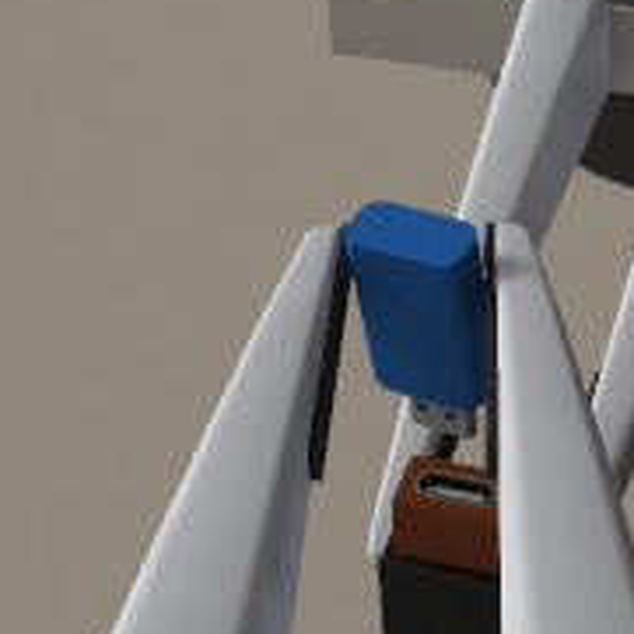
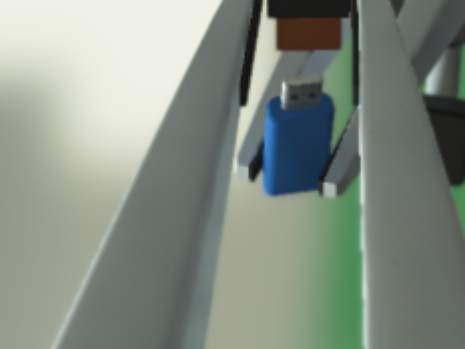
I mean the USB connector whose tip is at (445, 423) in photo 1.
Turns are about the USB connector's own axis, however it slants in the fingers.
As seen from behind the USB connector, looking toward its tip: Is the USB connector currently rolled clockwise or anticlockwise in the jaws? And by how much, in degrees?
28° clockwise
